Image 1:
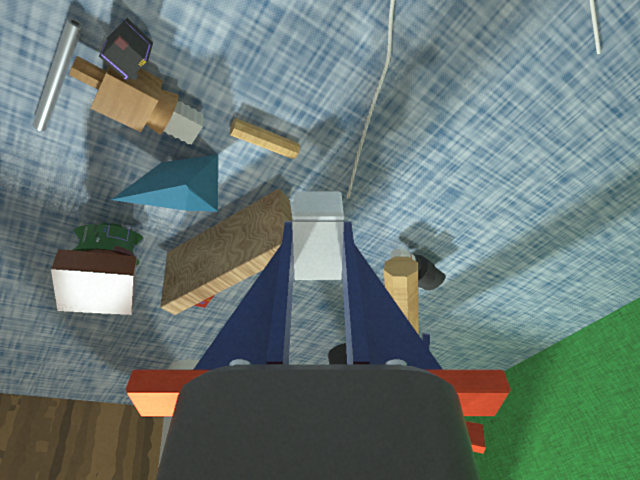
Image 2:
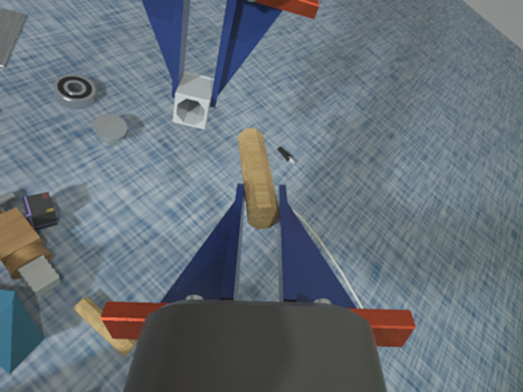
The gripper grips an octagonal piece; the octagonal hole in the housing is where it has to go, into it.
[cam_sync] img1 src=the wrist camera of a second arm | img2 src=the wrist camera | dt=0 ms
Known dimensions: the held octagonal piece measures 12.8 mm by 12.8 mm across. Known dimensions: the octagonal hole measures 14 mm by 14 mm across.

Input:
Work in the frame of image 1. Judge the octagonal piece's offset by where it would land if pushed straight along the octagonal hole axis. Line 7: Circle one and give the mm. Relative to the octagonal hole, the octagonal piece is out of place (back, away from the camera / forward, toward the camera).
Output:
Back, away from the camera, 9.0 mm
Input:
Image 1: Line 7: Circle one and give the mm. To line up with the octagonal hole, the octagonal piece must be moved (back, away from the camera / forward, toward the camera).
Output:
Forward, toward the camera, 9.0 mm
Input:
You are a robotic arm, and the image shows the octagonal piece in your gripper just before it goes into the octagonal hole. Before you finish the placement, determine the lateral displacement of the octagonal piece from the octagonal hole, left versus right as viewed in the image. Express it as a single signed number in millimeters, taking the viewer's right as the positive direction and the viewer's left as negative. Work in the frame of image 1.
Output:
+31.5 mm
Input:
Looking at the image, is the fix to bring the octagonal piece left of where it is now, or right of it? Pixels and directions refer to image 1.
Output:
The fix is to bring it left.
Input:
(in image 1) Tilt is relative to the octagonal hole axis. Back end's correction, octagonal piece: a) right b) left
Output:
b
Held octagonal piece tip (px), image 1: (400, 266)
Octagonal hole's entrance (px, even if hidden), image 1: (318, 265)
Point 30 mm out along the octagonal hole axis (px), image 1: (318, 323)
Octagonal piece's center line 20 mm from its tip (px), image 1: (402, 304)
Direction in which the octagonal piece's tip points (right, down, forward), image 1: [-0.14, -0.83, -0.54]
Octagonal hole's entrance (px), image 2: (190, 112)
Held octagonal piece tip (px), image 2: (250, 139)
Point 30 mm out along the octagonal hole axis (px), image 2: (178, 145)
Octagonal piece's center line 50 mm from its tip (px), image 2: (262, 207)
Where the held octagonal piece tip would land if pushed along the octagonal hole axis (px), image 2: (250, 135)
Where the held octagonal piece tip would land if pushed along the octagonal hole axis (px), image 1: (401, 258)
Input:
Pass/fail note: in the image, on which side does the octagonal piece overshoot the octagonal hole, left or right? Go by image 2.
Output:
Right
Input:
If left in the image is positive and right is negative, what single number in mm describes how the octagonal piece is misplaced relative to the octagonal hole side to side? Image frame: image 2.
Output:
-32.4 mm
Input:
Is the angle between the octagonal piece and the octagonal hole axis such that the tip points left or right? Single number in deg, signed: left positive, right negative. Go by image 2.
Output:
8
